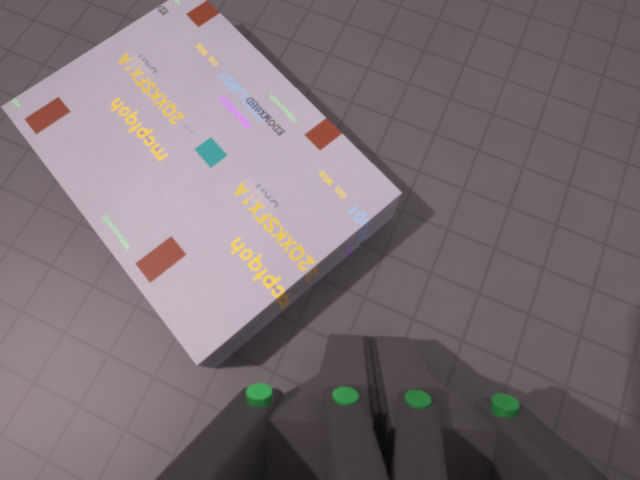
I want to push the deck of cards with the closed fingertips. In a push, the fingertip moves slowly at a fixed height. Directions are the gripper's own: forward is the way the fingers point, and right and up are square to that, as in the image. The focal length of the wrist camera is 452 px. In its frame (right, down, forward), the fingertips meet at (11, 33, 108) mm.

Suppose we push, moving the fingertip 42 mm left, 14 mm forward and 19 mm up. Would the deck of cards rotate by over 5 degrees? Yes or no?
Yes

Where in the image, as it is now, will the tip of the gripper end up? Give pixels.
(204, 275)

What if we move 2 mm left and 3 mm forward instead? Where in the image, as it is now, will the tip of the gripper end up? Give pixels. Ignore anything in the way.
(359, 370)

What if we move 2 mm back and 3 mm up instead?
(367, 370)
